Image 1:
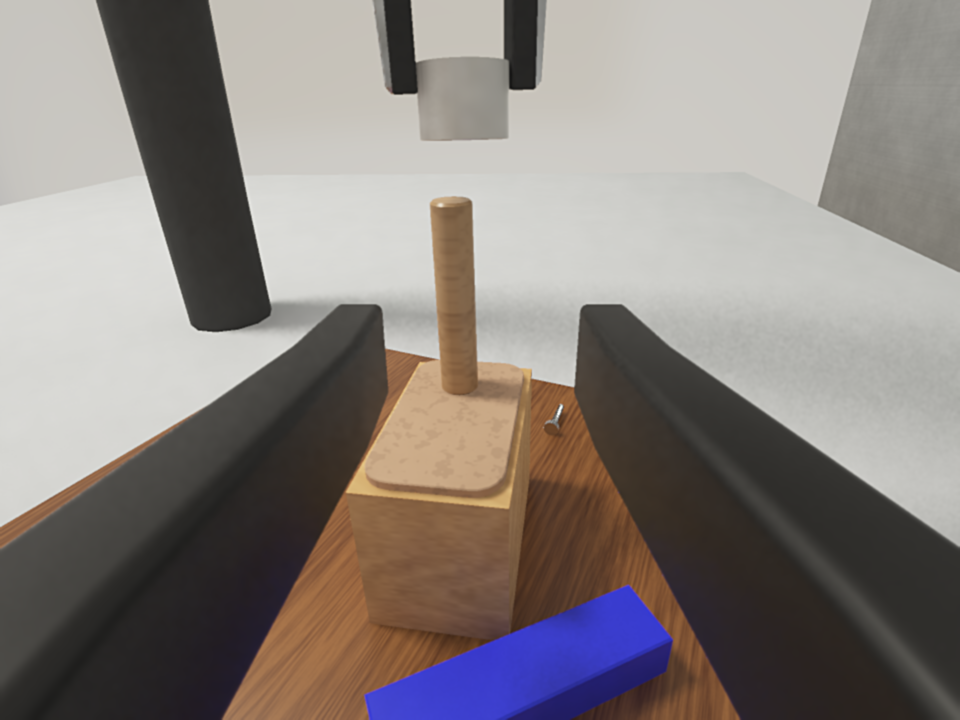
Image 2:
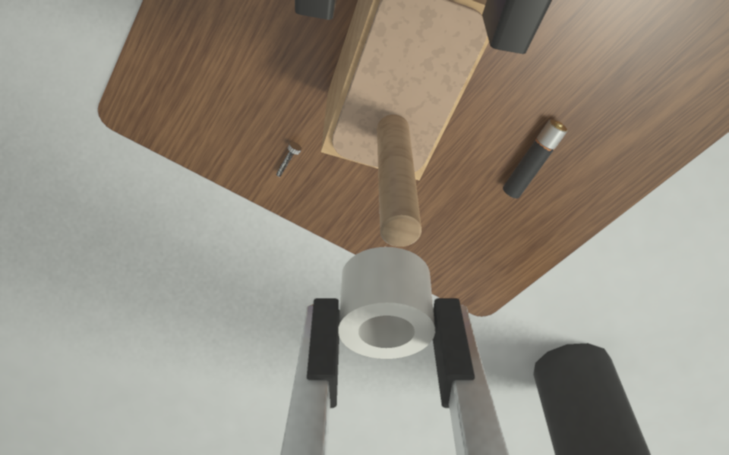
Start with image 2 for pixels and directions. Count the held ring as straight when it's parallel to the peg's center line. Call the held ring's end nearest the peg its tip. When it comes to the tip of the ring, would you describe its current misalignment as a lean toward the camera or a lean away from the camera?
Toward

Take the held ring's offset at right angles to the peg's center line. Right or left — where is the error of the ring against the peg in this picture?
Left

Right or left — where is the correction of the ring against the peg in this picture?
Right

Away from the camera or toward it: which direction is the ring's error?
Away from the camera.
